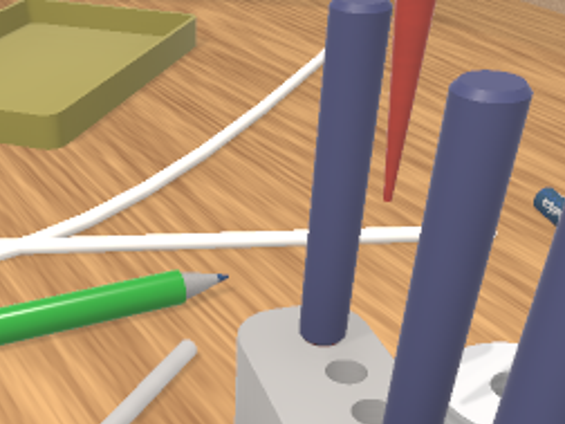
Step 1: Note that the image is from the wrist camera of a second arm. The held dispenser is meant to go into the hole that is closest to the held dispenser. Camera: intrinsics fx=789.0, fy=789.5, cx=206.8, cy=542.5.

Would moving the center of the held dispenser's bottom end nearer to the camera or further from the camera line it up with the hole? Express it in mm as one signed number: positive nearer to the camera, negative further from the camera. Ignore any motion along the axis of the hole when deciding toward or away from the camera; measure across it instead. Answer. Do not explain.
-1.3
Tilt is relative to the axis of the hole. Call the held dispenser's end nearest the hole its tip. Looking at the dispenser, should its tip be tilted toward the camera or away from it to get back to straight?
away
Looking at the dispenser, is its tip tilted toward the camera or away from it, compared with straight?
toward
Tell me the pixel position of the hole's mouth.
(346, 371)
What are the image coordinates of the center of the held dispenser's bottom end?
(387, 200)
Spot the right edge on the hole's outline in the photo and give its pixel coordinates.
(367, 374)
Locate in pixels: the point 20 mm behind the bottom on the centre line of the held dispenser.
(406, 65)
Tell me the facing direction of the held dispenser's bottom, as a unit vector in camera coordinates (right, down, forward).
[0.01, 0.73, 0.68]
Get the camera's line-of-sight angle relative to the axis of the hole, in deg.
56°
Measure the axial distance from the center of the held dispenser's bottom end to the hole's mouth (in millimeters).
35.6 mm
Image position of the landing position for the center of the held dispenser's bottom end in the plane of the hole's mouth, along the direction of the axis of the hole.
(358, 376)
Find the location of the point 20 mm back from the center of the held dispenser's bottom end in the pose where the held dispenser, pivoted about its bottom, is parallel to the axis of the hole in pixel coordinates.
(409, 67)
